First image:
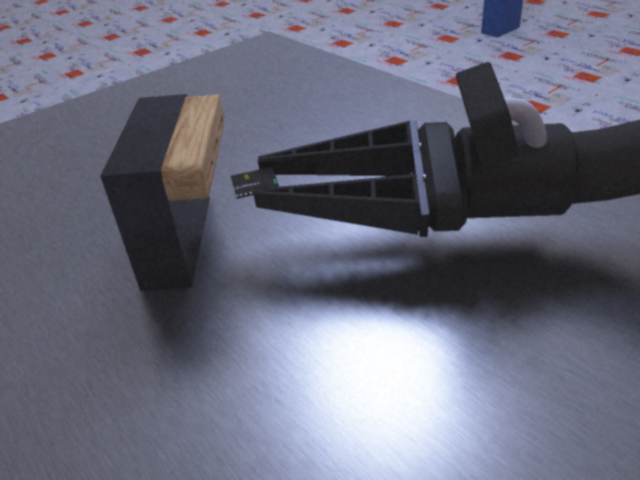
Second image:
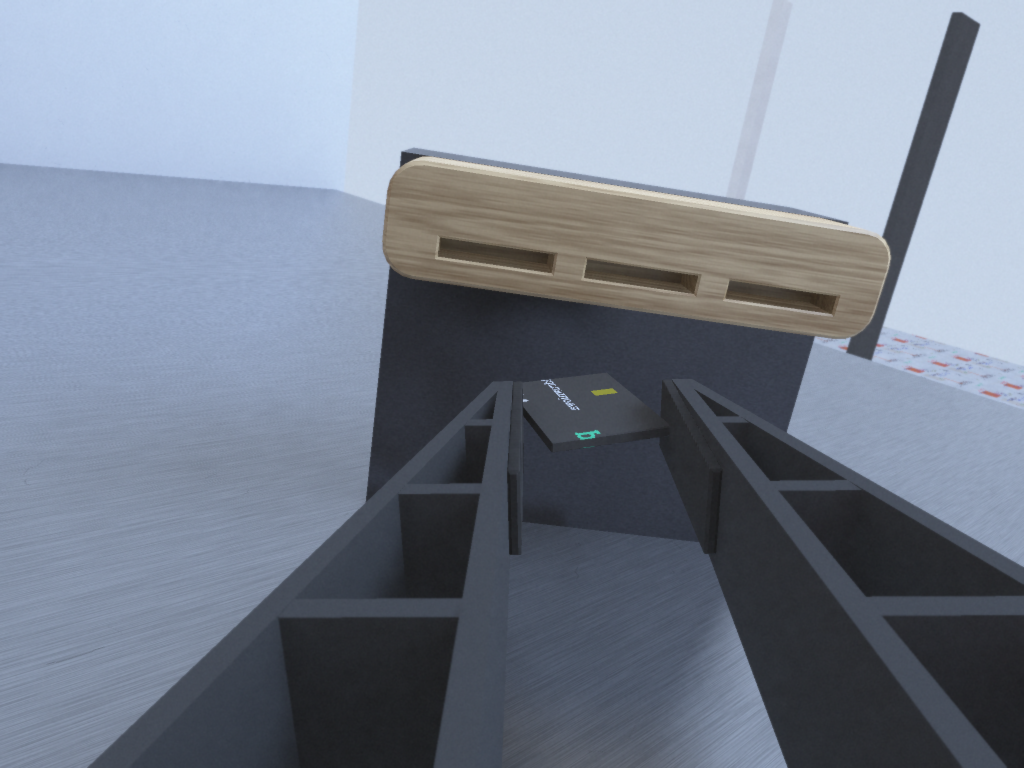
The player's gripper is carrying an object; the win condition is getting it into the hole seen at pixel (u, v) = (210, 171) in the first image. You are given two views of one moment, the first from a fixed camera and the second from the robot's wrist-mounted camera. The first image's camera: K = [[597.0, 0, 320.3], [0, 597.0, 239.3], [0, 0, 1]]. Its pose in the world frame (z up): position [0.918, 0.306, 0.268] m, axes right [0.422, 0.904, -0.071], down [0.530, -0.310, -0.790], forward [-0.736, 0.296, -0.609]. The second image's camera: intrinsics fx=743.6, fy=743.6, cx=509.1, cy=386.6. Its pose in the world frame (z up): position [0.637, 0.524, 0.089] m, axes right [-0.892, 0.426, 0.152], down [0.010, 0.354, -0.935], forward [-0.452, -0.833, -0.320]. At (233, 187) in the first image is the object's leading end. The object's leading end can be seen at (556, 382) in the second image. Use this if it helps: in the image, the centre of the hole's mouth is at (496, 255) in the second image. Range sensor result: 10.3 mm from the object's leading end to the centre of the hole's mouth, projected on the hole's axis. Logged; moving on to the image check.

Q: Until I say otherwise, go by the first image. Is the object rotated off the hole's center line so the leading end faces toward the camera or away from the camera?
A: Toward
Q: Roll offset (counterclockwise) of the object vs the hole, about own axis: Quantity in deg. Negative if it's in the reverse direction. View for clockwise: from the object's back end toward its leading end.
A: 10
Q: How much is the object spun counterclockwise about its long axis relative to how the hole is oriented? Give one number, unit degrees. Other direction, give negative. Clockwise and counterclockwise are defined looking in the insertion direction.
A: 10
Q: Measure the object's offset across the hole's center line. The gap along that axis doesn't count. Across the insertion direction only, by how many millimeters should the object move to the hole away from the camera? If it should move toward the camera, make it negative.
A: -27.3 mm
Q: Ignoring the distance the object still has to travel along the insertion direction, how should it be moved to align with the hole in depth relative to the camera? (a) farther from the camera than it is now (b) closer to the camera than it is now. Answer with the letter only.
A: b
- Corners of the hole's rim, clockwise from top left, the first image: (212, 158), (213, 164), (208, 184), (207, 178)
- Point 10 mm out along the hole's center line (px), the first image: (225, 170)
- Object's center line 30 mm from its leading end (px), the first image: (273, 178)
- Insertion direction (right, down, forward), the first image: [-1.00, 0.08, 0.02]
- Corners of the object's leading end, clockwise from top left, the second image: (505, 384), (606, 372), (606, 380), (505, 393)
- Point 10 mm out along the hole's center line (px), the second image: (497, 263)
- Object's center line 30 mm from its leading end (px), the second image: (608, 435)
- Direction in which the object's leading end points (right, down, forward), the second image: [-0.27, -0.34, 0.90]
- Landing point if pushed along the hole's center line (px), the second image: (552, 368)
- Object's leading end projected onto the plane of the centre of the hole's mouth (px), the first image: (219, 188)
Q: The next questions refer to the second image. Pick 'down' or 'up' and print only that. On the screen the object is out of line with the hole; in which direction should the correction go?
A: up
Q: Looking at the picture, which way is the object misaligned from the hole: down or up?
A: Down
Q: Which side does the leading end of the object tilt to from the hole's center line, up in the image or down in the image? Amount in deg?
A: Up, 1 degree
